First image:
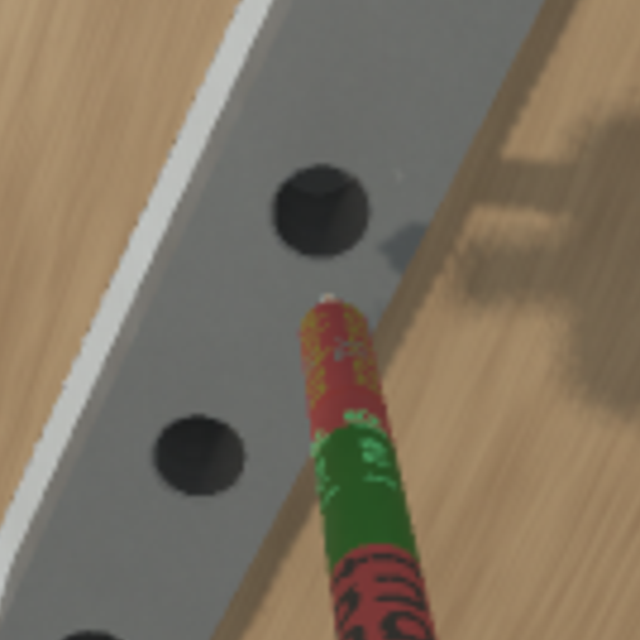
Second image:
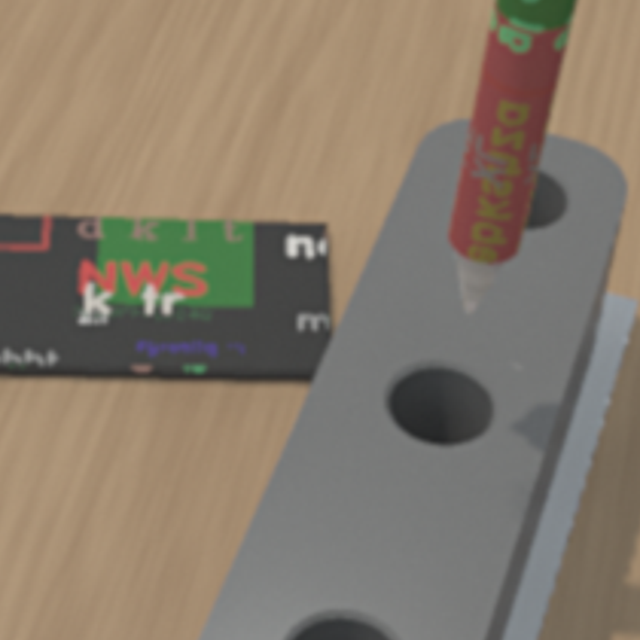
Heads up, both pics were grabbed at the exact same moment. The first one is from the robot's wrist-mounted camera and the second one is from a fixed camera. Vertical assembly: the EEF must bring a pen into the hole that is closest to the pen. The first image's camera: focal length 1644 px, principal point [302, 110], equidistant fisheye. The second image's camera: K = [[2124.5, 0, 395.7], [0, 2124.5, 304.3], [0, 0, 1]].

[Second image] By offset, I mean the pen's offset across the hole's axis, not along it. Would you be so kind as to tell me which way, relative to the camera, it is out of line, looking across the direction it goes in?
Toward the camera

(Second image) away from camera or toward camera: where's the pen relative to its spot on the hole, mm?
toward camera, 3.2 mm

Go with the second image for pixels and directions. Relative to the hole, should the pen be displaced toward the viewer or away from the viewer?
Away from the viewer

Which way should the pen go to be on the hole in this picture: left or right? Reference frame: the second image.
left

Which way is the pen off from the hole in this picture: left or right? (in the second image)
right

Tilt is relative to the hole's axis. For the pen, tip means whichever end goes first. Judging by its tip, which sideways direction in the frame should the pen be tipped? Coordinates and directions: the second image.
Right

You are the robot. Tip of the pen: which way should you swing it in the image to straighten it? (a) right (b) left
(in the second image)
a

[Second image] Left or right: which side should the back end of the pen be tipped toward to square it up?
Left
